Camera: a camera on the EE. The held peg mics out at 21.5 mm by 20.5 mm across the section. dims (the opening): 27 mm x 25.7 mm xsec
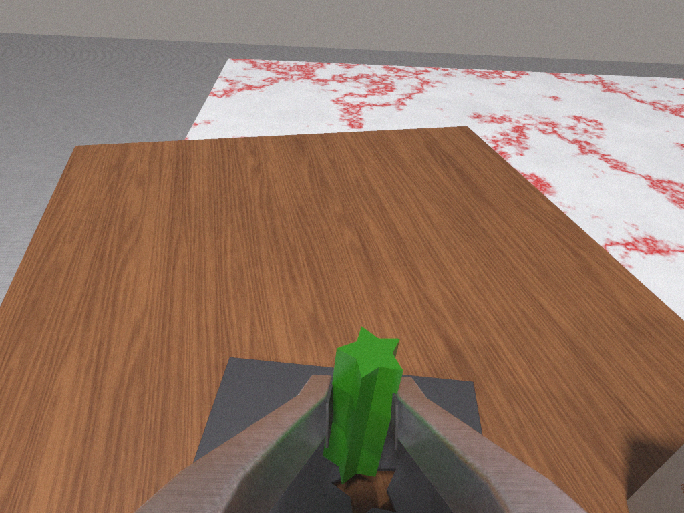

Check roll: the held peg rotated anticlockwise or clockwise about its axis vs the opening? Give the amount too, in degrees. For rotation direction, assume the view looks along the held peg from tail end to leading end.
3° anticlockwise

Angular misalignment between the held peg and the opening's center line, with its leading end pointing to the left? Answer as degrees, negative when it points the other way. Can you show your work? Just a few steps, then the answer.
Leading end at (351, 458)
50 mm back along its center line: (368, 374)
If it were straight, that would be at (362, 380)
The difference has a component of 4.8 px to the right
At about 3.09 px/mm, that's 4.8 / 3.09 = 1.6 mm
Its tail end leans asin(1.6 / 50) = 2° that way, so its leading end points to the left
Final answer: 2

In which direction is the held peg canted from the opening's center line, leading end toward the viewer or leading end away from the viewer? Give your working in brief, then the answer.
Leading end at (351, 458)
50 mm back along its center line: (368, 374)
If it were straight, that would be at (362, 380)
The difference has a component of 7.2 px away from the viewer
At about 2.54 px/mm, that's 7.2 / 2.54 = 2.8 mm
Its tail end leans asin(2.8 / 50) = 3° that way, so its leading end points toward the viewer
Final answer: Toward

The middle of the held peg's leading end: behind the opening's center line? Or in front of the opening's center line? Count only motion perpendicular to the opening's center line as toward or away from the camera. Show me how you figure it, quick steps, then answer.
Leading end at (351, 458), opening at (367, 486)
Gap along the axis ≈ 7.8 mm
Pushed straight in, it lands at (350, 467)
Its miss has a component of 14.7 px away from the viewer
Scale that way ≈ 2.51 px/mm
Offset = 14.7 / 2.51 = 5.9 mm
Final answer: Behind

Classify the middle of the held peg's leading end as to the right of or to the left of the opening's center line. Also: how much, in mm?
7.7 mm left

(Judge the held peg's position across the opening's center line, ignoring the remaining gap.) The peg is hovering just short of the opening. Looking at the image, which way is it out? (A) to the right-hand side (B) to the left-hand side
B

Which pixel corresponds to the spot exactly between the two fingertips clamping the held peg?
(361, 394)

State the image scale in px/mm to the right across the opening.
2.6

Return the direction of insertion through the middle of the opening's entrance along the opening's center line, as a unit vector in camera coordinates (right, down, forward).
[-0.05, 0.78, 0.62]

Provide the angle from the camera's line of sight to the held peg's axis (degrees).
31

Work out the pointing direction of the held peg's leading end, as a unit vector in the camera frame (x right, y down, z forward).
[-0.09, 0.81, 0.58]
